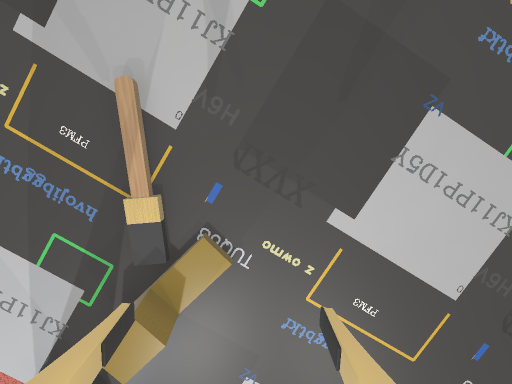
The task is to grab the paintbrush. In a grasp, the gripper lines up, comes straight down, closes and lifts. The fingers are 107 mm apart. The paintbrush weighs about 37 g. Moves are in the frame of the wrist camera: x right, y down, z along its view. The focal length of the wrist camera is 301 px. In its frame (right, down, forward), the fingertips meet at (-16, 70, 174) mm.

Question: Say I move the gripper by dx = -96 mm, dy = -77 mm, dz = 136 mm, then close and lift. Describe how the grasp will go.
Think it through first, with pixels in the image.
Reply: Open fingertips: (94, 183) and (198, 186)
Their height above the table: 3 mm
Way in: clear.
The fingers overlap it by 9 mm from their tips.
Width at the pads: 18 mm
Once gripped, the pads press on it head-on.
Weight: about 37 g
Center of mass: (141, 188), 3 mm horizontally from the middle of where it's gripped
The pads can hold that.
Answer: It's held firmly, and lifts cleanly.
